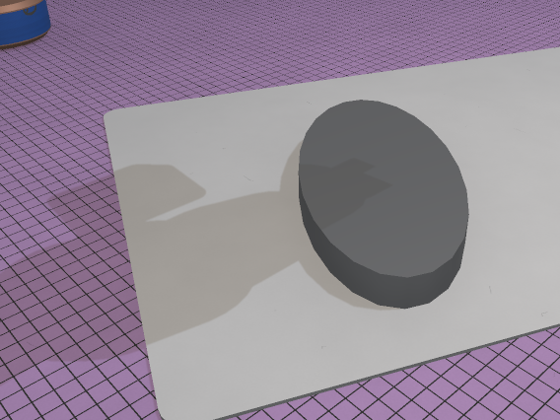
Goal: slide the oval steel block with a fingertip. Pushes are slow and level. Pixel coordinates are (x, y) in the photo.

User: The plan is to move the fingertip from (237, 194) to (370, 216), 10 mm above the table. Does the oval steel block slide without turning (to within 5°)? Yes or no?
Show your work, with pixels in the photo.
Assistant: In the photo, it goes mostly right.
The center of mass is at (378, 183).
The push's line passes below the center of mass.
Pushing right, below the center of mass, turns it counterclockwise.
Answer: No
